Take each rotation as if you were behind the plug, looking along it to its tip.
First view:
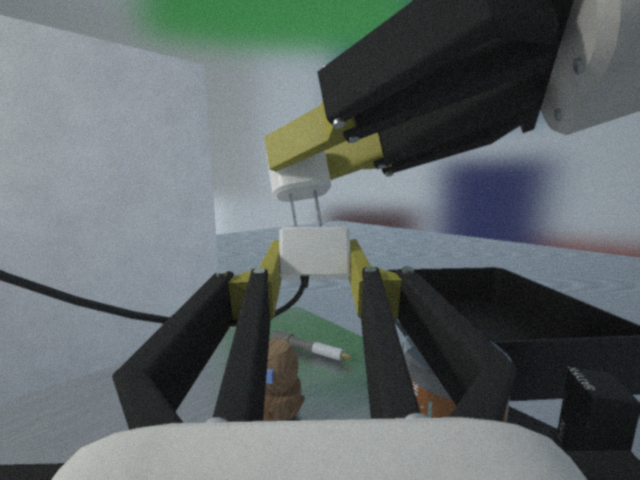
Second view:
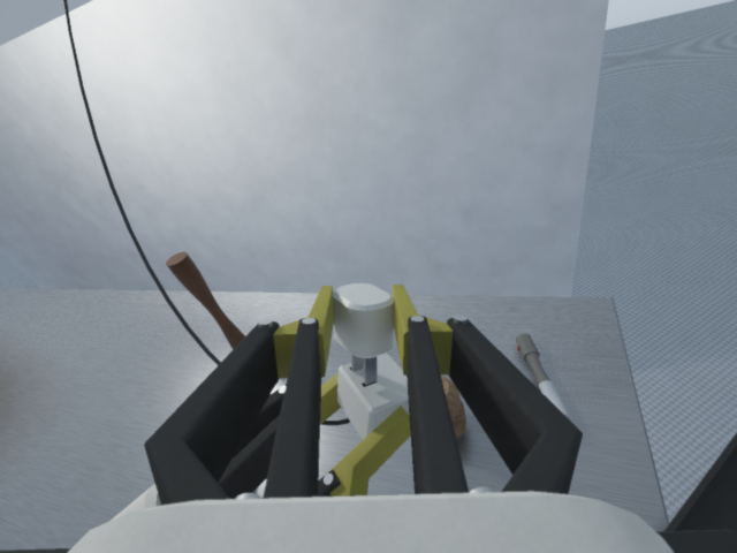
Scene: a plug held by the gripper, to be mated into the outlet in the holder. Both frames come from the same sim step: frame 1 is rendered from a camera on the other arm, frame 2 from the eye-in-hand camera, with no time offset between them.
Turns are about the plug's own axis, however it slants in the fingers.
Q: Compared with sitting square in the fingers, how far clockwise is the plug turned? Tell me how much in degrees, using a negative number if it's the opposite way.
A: -30
